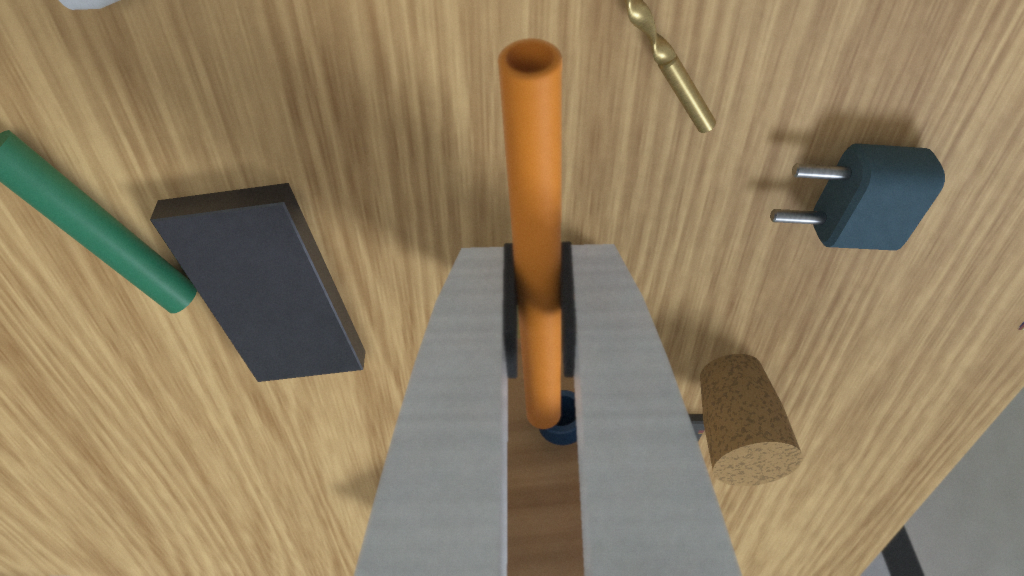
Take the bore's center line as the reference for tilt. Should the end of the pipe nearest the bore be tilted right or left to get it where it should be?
right

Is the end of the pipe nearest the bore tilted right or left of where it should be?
left

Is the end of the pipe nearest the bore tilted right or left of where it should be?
left

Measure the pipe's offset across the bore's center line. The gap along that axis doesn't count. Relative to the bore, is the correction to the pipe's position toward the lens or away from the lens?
Away from the lens

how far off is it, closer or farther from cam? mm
closer, 2.3 mm

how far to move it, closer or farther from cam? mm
farther, 2.3 mm

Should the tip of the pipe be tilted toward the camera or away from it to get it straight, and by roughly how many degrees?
Toward the camera, 7°

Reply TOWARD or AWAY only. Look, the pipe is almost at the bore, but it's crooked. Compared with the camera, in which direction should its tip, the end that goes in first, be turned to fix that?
TOWARD

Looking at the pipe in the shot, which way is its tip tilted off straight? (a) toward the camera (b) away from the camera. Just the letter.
b

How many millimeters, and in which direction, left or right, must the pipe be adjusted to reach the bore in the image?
4.6 mm, right

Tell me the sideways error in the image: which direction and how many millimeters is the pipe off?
Left, 4.6 mm
